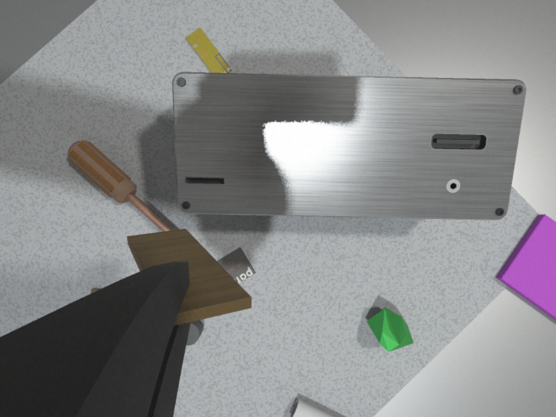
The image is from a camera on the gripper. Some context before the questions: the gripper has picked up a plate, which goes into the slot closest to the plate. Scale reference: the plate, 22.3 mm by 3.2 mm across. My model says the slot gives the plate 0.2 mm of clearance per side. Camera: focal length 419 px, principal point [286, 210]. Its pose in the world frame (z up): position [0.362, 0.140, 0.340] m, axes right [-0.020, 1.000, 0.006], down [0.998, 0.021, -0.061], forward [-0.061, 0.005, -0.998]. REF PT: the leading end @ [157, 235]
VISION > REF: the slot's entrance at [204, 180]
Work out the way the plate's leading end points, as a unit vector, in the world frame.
[-0.27, -0.46, -0.85]

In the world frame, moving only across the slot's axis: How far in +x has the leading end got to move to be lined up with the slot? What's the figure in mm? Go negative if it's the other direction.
-6.6

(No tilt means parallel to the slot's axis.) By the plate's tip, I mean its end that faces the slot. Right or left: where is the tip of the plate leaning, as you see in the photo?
left

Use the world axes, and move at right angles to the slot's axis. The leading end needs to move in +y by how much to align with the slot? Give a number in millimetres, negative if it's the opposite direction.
2.5

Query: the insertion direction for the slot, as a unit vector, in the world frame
[-0.30, 0.00, -0.95]

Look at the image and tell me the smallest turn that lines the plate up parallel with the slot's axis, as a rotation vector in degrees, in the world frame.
[26, 0, -8]

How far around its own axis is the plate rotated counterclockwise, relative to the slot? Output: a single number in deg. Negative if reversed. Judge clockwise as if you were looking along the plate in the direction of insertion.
1

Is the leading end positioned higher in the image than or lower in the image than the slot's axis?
lower
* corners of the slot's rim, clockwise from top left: [184, 177], [223, 178], [223, 184], [185, 183]
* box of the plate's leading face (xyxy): [126, 228, 185, 243]
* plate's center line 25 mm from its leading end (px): [171, 256]
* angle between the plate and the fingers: 27°
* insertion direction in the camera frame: [0.00, -0.24, 0.97]
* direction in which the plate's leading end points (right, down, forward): [-0.46, -0.22, 0.86]

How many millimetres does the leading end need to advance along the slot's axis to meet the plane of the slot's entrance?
Hard to tell from nearly end-on: probably 75 to 100 mm. A side view would help.
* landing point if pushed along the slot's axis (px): [200, 192]
